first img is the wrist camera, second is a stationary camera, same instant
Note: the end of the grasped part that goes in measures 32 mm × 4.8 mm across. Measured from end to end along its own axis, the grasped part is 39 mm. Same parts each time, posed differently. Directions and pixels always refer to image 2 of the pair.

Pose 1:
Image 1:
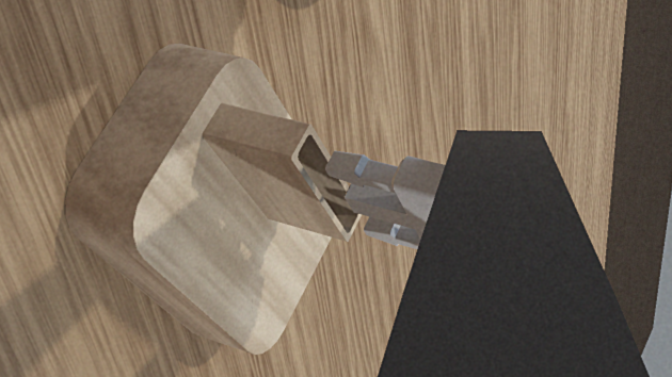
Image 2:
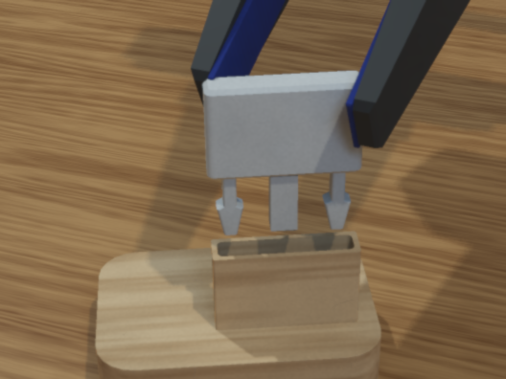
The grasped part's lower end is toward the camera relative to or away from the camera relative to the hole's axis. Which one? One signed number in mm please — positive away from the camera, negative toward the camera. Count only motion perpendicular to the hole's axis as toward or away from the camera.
0.3

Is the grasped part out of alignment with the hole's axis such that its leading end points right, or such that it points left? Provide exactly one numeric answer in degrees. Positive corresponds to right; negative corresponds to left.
0

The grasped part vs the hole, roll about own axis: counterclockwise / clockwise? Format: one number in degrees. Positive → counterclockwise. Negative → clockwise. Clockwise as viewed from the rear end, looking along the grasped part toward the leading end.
0

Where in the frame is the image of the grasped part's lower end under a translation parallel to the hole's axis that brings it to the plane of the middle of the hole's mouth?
[282, 244]

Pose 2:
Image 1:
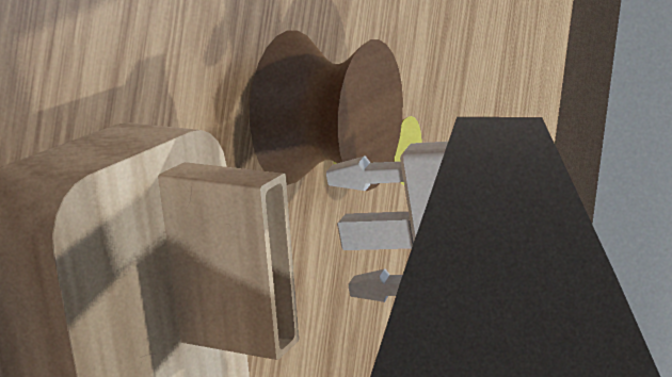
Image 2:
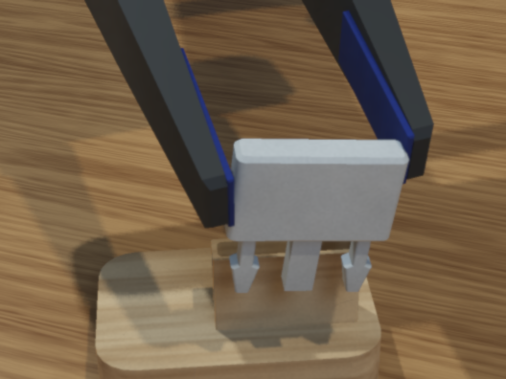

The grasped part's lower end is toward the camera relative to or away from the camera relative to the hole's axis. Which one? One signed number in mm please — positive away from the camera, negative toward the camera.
-19.7

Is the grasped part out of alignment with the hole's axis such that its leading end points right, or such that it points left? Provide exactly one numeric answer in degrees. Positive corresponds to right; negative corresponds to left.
-7

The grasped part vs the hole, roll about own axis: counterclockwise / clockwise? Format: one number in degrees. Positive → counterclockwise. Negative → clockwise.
3

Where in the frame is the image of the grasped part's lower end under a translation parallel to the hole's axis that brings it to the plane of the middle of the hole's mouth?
[296, 295]

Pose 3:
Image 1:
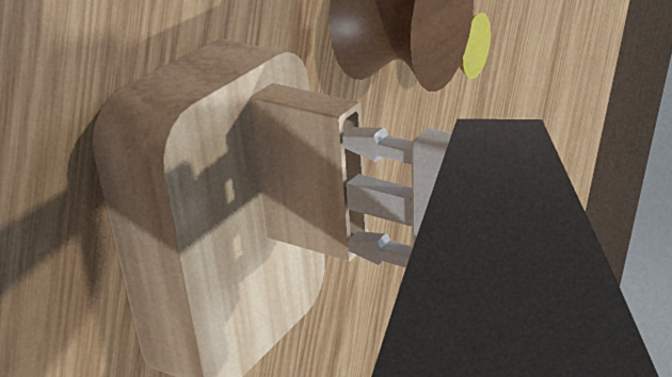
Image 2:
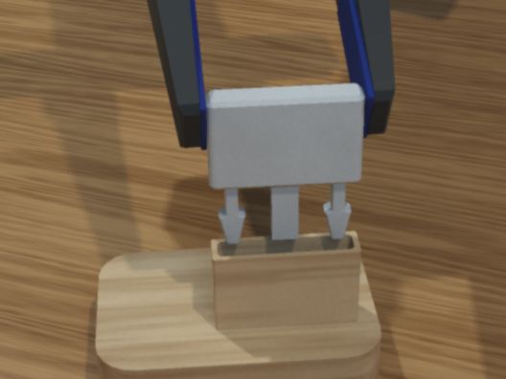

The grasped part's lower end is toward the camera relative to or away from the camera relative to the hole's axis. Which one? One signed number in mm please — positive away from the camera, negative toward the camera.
2.9

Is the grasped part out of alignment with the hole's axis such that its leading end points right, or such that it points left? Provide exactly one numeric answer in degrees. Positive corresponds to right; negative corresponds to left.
0

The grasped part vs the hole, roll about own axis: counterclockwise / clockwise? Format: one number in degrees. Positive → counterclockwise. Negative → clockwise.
-1

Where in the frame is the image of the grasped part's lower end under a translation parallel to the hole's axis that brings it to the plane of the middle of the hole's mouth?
[284, 238]
